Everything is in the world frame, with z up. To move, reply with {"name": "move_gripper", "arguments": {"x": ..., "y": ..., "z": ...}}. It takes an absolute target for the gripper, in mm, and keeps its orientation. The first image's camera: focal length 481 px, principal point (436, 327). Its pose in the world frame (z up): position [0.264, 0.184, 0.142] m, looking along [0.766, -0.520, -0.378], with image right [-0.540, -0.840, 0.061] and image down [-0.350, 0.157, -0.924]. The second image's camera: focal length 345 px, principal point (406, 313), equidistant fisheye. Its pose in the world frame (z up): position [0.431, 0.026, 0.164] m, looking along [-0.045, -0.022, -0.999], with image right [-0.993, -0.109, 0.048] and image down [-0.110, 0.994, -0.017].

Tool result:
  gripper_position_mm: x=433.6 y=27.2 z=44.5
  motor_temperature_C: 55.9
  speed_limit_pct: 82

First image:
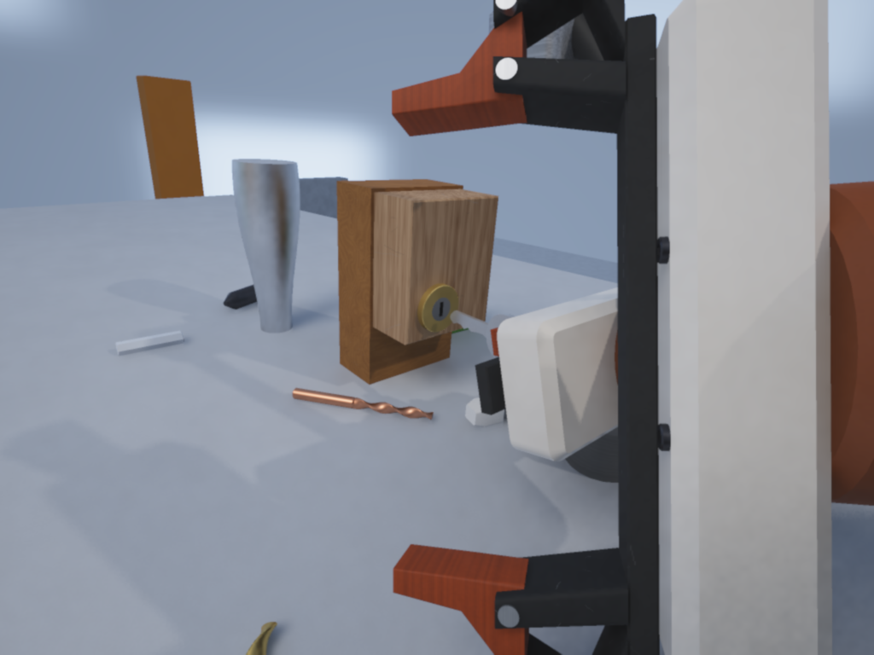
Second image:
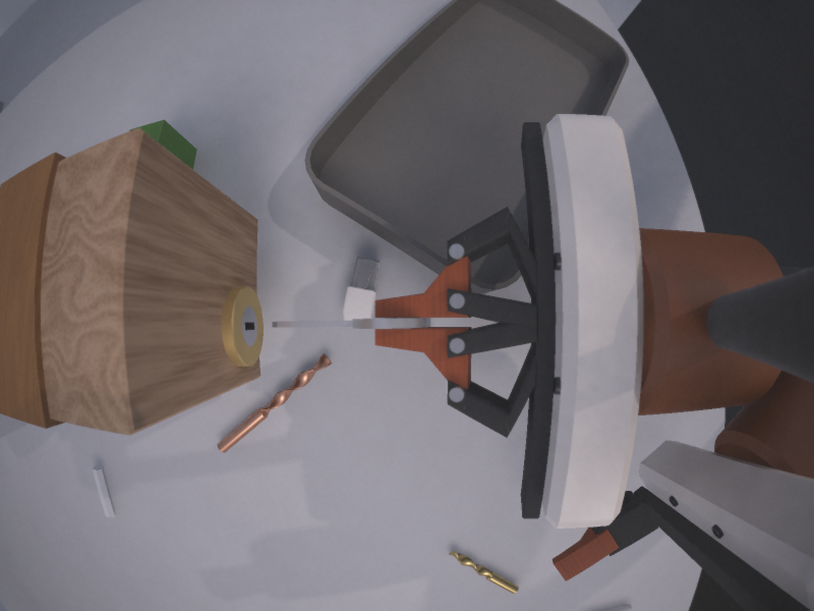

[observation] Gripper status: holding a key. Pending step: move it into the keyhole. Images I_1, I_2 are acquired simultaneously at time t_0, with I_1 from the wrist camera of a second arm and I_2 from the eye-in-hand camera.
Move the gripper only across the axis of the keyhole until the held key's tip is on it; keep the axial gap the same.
{"name": "move_gripper", "arguments": {"x": 433.5, "y": 27.5, "z": 46.0}}
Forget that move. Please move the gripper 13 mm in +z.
{"name": "move_gripper", "arguments": {"x": 433.6, "y": 27.2, "z": 57.5}}
